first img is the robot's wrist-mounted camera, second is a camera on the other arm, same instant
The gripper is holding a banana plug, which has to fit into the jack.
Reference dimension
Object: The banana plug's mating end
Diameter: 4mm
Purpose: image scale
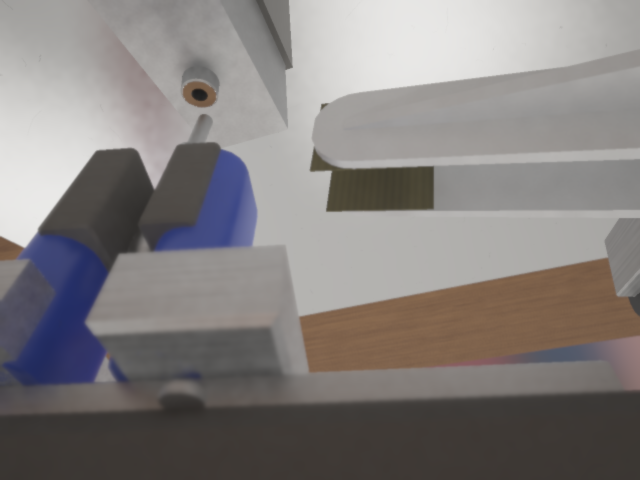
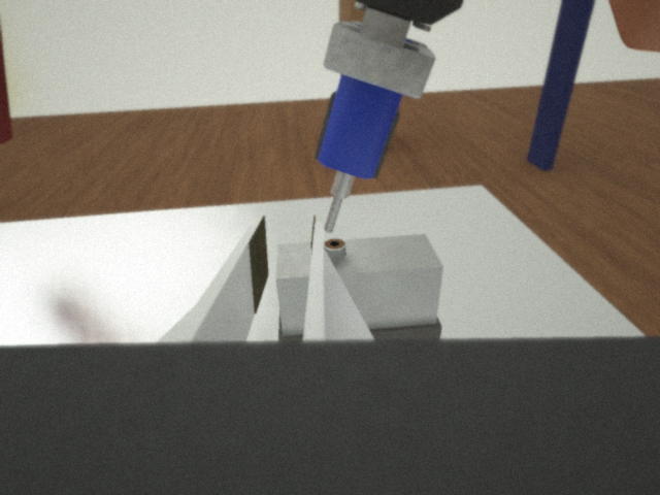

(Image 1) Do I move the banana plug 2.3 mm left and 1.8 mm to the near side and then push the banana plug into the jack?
Not yet. Tilt the banana plug's tail end 9 degrees right and 15 degrees to the far side, pivoting on its tip. Then make that move, and push it straight in.

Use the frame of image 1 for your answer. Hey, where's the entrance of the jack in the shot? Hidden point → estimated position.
(199, 94)

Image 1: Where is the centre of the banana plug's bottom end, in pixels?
(205, 119)

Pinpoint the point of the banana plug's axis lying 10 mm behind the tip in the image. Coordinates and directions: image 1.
(197, 138)

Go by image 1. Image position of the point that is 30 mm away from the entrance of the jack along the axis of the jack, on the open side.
(190, 181)

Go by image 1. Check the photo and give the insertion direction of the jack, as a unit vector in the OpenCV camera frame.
[-0.07, -0.86, 0.50]

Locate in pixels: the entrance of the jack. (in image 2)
(334, 243)

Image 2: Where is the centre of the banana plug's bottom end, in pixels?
(328, 231)

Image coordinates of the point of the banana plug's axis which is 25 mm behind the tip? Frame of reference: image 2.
(344, 178)

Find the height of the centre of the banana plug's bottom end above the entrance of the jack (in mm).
7.1 mm

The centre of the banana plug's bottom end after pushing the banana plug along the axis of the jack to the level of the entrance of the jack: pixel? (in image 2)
(328, 245)

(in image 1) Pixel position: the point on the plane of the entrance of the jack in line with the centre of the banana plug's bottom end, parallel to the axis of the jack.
(207, 101)
